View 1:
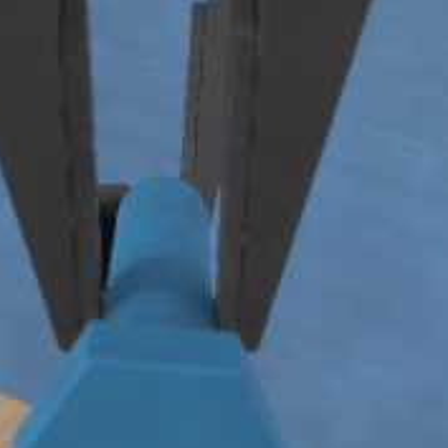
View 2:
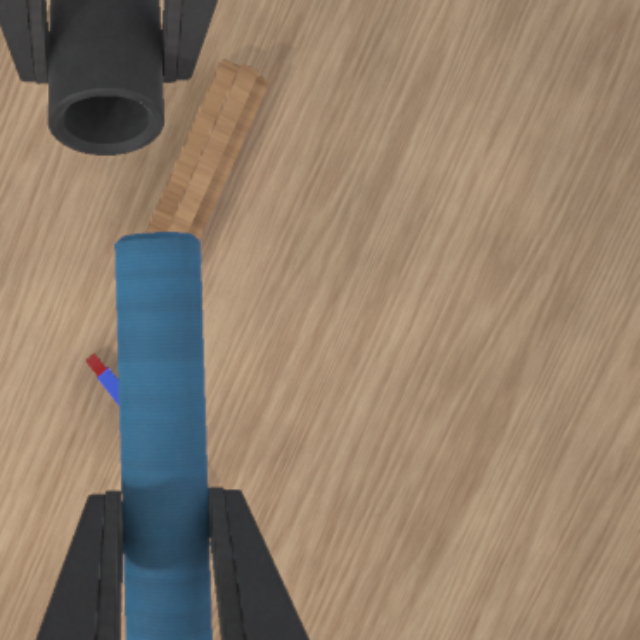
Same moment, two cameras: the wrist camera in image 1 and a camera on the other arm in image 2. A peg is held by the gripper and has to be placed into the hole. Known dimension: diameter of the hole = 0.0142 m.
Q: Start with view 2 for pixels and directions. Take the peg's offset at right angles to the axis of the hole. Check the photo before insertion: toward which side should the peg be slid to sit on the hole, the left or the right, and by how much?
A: The left, 7.7 mm
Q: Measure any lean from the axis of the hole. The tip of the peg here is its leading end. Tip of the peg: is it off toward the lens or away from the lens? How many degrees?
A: Toward the lens, 20°
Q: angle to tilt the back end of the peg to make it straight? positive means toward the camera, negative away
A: +20°
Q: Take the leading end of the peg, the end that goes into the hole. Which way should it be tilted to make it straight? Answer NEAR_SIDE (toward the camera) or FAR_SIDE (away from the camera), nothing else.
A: FAR_SIDE
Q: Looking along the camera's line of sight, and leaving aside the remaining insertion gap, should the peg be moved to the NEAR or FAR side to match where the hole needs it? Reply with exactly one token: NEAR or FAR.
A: FAR
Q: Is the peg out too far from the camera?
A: No
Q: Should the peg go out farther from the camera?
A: Yes
